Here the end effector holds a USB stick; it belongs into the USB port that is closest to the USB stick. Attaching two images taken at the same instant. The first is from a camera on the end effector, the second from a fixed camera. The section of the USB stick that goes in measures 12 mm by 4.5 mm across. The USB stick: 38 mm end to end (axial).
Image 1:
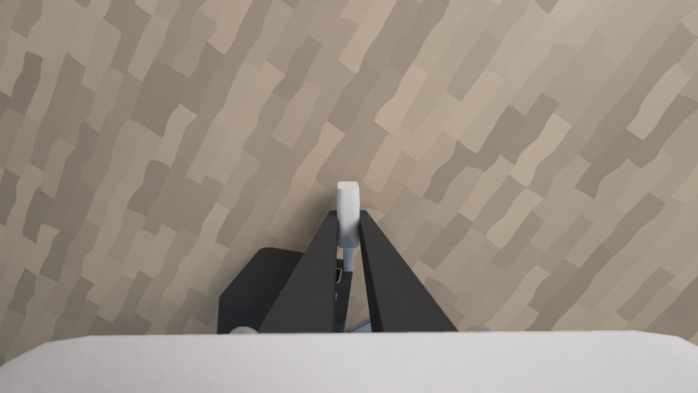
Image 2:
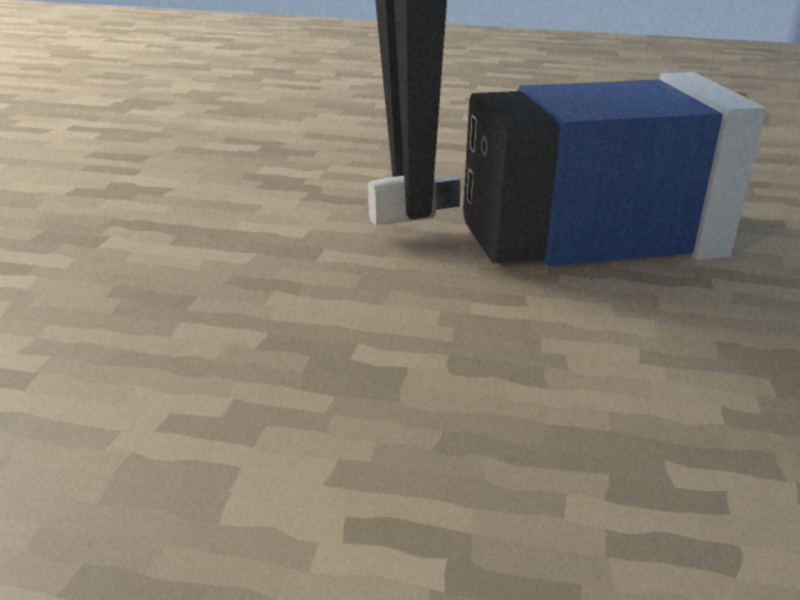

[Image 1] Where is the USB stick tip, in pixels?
(348, 266)

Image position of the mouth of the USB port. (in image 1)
(334, 274)

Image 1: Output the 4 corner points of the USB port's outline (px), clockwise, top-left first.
(330, 267), (340, 269), (338, 282), (326, 280)

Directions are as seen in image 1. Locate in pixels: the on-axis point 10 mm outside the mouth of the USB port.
(337, 254)

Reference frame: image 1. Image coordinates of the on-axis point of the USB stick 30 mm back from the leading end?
(348, 202)

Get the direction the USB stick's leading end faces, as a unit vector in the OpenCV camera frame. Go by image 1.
[0.00, 0.97, 0.22]

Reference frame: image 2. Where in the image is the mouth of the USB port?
(470, 186)

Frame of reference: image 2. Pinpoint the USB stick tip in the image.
(458, 191)

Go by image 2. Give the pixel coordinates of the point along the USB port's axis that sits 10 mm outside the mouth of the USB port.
(446, 188)

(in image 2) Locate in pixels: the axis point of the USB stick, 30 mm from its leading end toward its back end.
(390, 200)

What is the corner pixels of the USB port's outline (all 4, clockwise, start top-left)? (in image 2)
(469, 169), (472, 174), (470, 203), (467, 198)

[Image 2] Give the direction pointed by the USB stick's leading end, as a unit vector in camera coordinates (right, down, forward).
[0.94, -0.16, 0.31]

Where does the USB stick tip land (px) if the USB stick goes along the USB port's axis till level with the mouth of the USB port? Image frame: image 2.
(465, 191)

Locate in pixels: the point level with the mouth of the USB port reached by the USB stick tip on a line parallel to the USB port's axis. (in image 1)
(347, 272)

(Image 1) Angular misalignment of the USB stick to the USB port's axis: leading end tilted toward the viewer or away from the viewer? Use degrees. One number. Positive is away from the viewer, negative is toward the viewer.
0

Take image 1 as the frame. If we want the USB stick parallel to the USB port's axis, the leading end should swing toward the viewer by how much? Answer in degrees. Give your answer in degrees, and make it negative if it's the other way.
0

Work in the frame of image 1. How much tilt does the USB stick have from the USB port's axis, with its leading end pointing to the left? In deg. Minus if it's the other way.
-8

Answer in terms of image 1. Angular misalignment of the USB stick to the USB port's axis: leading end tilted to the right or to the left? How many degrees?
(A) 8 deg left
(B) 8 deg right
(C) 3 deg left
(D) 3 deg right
B

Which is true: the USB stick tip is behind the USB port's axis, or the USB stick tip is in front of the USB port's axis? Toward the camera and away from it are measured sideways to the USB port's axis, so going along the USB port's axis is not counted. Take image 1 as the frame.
behind

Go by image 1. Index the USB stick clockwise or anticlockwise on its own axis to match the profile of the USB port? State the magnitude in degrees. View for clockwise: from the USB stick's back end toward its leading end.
clockwise, 5 deg

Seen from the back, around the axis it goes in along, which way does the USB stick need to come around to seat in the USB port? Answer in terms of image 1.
Clockwise

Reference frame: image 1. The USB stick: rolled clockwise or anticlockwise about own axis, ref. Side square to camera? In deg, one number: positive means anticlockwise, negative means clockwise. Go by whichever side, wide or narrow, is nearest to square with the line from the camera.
1
